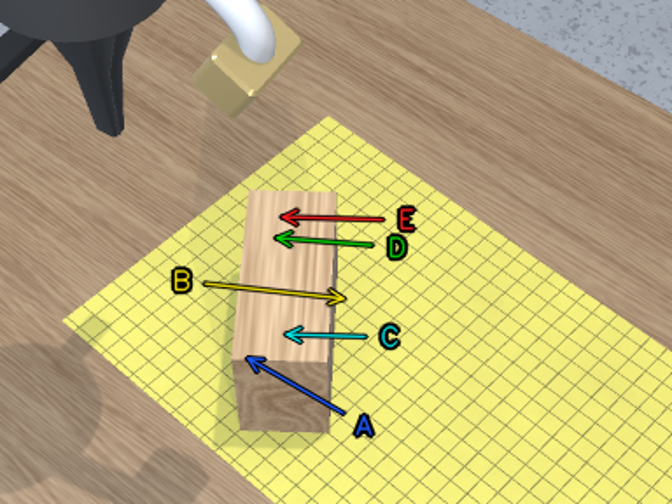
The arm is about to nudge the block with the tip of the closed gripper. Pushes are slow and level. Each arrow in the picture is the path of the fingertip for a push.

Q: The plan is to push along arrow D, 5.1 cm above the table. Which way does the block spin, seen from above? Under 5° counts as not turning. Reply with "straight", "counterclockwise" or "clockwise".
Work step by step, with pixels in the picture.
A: The push goes from (371, 245) to (277, 238).
In the picture, it goes mostly left.
The center of mass is at (288, 310). Projected to the push's height, it's at (287, 290).
The push's line passes above the center of mass.
Pushing left, above the center of mass, turns it counterclockwise.
Answer: counterclockwise
